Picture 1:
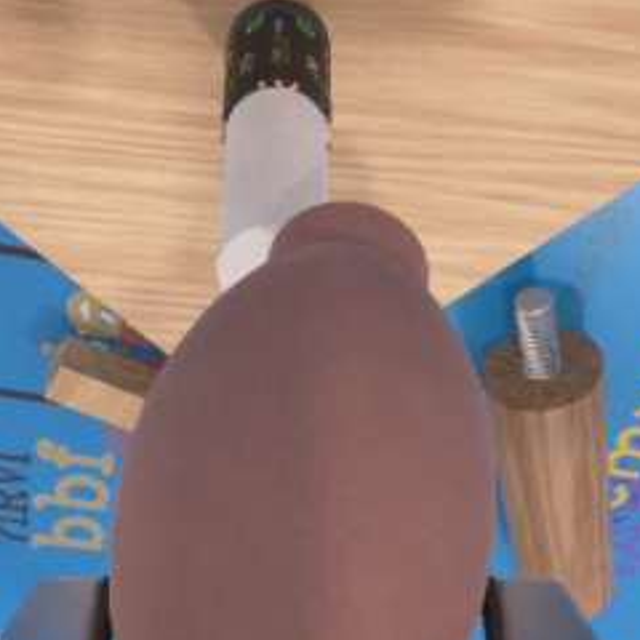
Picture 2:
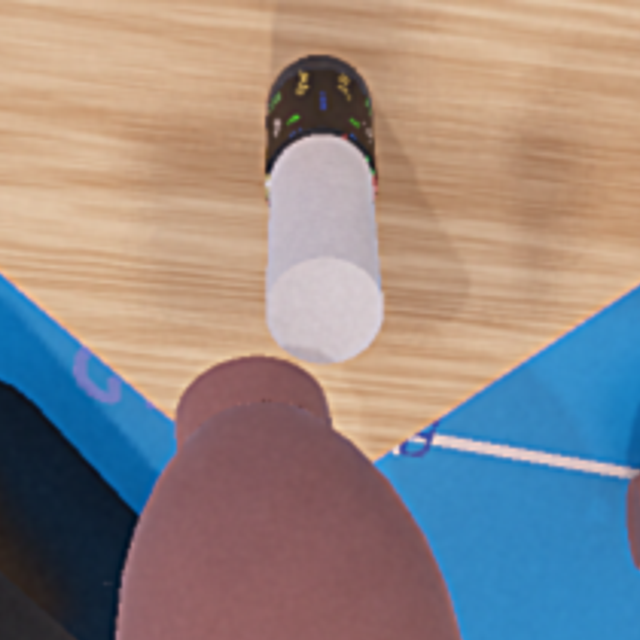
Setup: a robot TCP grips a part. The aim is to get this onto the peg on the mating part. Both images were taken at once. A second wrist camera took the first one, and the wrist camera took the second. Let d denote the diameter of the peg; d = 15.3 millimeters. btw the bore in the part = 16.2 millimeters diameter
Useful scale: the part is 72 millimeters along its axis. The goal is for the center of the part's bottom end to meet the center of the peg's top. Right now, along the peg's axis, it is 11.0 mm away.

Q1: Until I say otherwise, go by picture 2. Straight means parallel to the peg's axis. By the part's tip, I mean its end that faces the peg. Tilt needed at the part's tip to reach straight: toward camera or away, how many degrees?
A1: Away, 4°
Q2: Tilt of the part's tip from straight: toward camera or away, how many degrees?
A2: Toward, 4°
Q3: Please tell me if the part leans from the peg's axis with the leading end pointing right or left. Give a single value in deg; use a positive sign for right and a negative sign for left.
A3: -7
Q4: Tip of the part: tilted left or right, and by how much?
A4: Left by 7°
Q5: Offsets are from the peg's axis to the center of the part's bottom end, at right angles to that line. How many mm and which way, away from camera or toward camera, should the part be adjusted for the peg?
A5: 9 mm toward the camera.
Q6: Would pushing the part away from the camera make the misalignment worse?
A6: Yes
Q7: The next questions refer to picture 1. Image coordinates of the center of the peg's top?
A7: (273, 272)
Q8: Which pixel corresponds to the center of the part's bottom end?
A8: (347, 273)
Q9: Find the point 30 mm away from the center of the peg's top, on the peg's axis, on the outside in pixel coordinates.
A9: (270, 431)
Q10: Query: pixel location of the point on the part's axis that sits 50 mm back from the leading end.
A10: (296, 573)
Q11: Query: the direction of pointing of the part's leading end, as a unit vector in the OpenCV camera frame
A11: [0.13, -0.74, 0.66]
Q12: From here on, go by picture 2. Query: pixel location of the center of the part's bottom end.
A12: (252, 418)
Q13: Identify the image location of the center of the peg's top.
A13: (324, 313)
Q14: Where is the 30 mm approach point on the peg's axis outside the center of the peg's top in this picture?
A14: (328, 461)
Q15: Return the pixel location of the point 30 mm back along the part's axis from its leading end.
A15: (278, 593)
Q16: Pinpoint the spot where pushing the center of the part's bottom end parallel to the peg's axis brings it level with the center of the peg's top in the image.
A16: (254, 368)
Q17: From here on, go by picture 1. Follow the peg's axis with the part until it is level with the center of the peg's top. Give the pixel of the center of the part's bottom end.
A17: (345, 219)
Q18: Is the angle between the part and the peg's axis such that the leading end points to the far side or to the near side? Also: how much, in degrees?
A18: far side, 4°
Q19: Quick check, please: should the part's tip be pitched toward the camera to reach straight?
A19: Yes
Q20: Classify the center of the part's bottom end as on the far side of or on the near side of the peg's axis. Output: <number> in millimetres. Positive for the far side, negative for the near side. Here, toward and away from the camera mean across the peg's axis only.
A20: -8
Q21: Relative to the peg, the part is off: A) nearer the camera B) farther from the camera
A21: A
